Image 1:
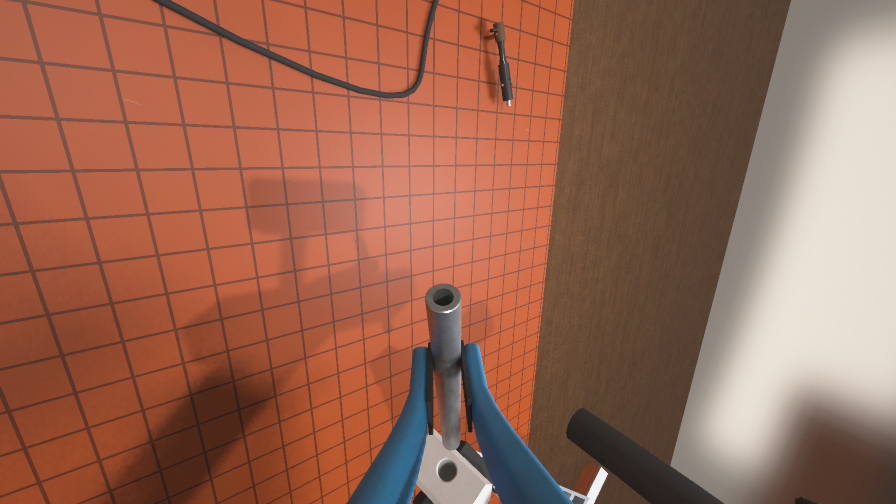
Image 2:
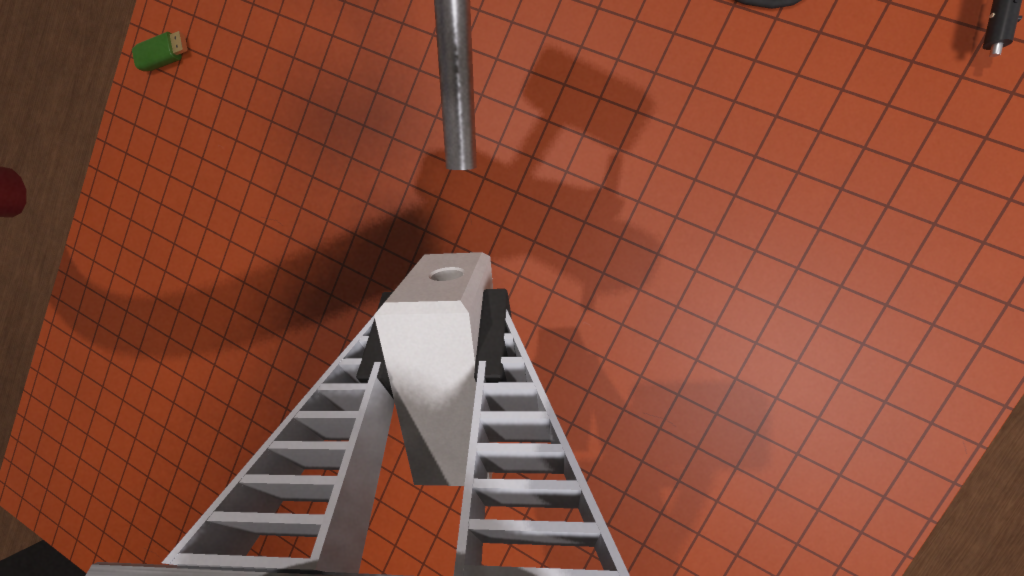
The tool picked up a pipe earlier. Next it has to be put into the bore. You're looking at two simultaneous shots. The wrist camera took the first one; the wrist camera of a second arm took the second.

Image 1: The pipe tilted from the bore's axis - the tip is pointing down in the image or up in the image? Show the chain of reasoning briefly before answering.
Tip at [451, 440]
50 mm back along its center line: [448, 395]
If it were straight, that would be at [440, 401]
The difference has a component of 6.3 px up in the image
At about 3.15 px/mm, that's 6.3 / 3.15 = 2.0 mm
Its tail end leans asin(2.0 / 50) = 2° that way, so its tip points down in the image
Answer: Down
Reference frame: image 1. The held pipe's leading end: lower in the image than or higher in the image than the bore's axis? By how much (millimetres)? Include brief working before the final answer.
Tip at [451, 440], bore at [446, 469]
Gap along the axis ≈ 28.8 mm
Pushed straight in, it lands at [455, 454]
Its miss has a component of 14.9 px up in the image
Scale that way ≈ 2.35 px/mm
Offset = 14.9 / 2.35 = 6.3 mm
Answer: Higher, 6.3 mm
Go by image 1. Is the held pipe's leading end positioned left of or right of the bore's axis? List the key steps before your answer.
Tip at [451, 440], bore at [446, 469]
Gap along the axis ≈ 28.8 mm
Pushed straight in, it lands at [455, 454]
Its miss has a component of 8.2 px right
Scale that way ≈ 2.02 px/mm
Offset = 8.2 / 2.02 = 4.1 mm
Answer: Right
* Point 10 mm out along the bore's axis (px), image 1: [445, 465]
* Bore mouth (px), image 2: [446, 273]
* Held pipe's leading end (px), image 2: [461, 167]
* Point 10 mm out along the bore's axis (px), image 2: [442, 240]
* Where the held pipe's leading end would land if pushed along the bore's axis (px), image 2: [473, 271]
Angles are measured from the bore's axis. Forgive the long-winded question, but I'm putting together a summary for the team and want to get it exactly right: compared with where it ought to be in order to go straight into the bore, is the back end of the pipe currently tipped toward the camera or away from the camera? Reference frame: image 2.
Toward
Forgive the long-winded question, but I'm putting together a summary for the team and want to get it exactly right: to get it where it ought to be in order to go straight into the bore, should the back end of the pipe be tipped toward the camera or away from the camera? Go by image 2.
Away
